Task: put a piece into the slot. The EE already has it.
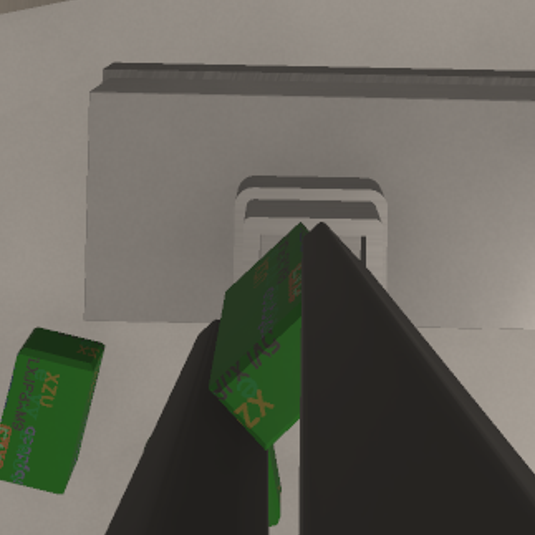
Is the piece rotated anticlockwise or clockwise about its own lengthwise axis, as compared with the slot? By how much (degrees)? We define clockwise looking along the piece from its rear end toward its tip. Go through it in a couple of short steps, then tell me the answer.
Across its tip, its midline runs from (252, 308) to (318, 247)
Matched to the slot, that would run from (240, 277) to (330, 278)
So it's rolled about 44° anticlockwise
So: 44° anticlockwise
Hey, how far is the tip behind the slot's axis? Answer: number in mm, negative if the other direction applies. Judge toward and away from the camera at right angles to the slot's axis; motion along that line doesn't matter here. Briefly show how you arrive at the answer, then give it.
Tip at (285, 278), slot at (312, 270)
Gap along the axis ≈ 3.5 mm
Pushed straight in, it lands at (285, 268)
Its miss has a component of 3.7 px toward the viewer
Scale that way ≈ 6.25 px/mm
Offset = 3.7 / 6.25 = 0.6 mm
So: -0.6
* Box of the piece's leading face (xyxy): [234, 227, 336, 328]
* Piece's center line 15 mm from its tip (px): (285, 326)
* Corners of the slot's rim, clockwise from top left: (259, 233), (366, 236), (364, 307), (258, 305)
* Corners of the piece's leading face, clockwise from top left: (234, 289), (300, 227), (336, 266), (270, 328)
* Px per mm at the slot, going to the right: 6.2
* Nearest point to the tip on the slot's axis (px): (313, 280)
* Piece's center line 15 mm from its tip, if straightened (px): (285, 326)
